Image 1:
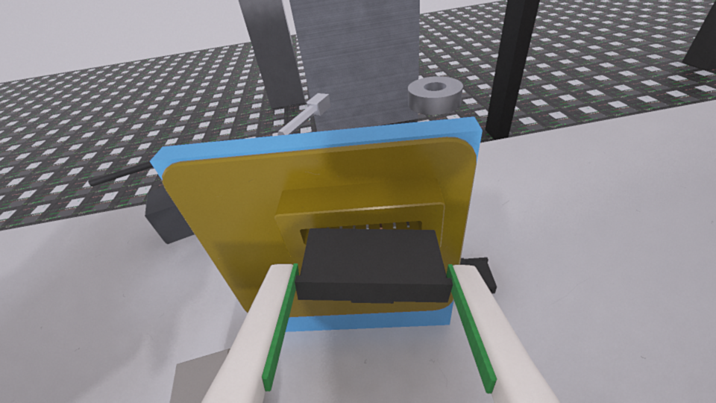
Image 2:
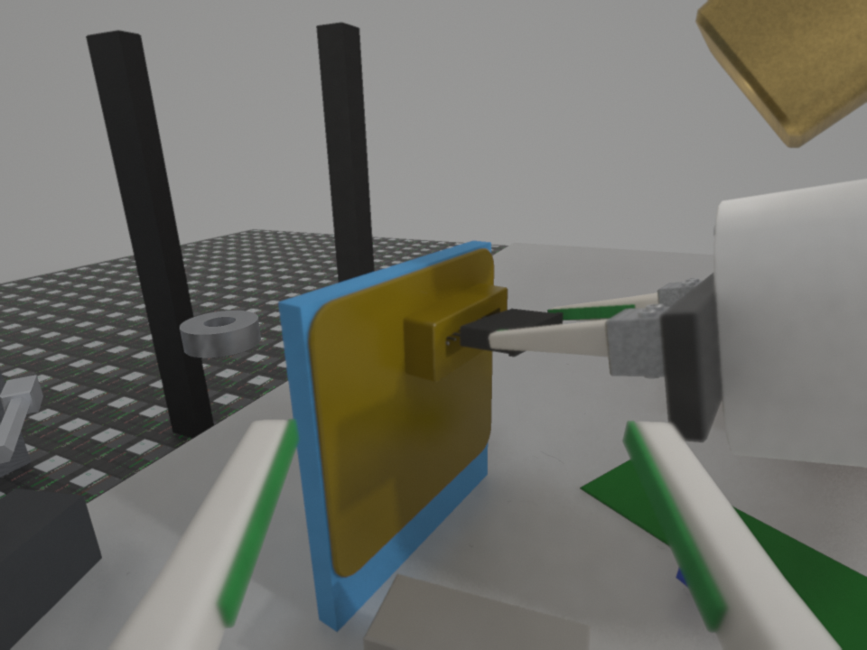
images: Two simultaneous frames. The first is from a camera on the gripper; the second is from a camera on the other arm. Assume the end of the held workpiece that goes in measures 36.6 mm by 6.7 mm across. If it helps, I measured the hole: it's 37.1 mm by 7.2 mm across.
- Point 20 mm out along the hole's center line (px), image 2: (528,341)
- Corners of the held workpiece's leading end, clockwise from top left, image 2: (459,326), (511,308), (511,325), (459,346)
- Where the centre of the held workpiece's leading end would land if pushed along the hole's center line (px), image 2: (480,324)
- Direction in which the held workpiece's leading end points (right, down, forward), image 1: [0.02, -0.62, 0.79]
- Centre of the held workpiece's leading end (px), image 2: (487,325)
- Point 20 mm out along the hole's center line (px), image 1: (360,289)
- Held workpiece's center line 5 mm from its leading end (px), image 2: (500,327)
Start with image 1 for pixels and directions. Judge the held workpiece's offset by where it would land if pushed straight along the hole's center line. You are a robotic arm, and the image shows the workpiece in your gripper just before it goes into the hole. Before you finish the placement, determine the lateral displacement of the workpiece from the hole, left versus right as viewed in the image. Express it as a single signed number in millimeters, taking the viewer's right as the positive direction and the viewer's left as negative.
+3.3 mm
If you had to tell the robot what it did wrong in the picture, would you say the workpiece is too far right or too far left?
I'd say it's too far right.
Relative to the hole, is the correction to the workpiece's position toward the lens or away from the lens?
Away from the lens
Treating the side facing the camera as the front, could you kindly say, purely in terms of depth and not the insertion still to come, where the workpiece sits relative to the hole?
In front of it
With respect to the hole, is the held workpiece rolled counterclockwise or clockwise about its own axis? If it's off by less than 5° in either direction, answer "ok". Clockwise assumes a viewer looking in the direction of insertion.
Clockwise
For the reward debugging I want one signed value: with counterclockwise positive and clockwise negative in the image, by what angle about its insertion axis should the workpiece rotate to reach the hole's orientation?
6°
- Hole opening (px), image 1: (360,233)
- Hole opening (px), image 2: (475,330)
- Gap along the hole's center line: 3.1 mm
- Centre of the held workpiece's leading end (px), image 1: (371,236)
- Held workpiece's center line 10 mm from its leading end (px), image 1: (372,262)
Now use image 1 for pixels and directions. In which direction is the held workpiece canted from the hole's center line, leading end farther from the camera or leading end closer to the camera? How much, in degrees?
3° farther
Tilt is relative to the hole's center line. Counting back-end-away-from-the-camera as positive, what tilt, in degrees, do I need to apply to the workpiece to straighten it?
3 degrees
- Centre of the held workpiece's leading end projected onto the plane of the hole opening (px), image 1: (371,229)
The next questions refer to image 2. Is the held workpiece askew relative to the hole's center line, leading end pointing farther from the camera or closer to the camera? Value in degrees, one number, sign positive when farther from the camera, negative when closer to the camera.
2
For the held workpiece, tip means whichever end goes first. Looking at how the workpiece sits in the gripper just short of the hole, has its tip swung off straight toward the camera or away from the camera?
Its tip has swung 2° away from the camera.
